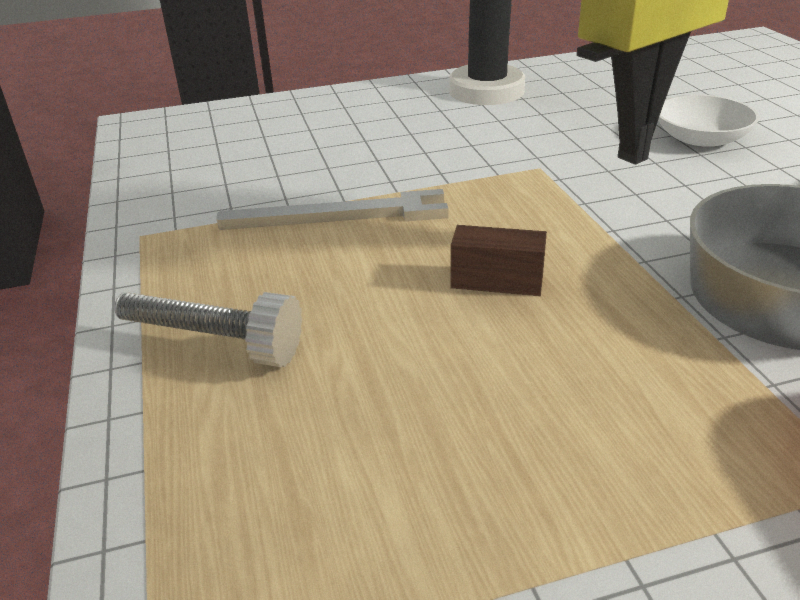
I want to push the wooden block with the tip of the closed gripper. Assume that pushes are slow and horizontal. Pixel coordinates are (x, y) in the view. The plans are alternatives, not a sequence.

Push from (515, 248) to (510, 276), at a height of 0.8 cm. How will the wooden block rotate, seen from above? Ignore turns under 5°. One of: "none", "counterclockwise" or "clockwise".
clockwise

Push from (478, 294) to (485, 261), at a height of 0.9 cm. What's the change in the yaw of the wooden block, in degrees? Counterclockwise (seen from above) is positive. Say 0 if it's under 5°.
-49

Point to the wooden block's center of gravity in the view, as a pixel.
(498, 260)

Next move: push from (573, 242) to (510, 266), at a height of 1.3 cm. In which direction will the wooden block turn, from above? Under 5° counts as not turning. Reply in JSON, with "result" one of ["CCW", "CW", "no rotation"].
{"result": "CW"}

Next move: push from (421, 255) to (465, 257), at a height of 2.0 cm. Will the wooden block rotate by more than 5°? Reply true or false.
false

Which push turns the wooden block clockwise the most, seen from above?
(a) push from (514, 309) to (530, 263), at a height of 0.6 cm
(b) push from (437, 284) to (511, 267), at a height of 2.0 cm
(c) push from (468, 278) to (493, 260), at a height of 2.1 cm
(c)
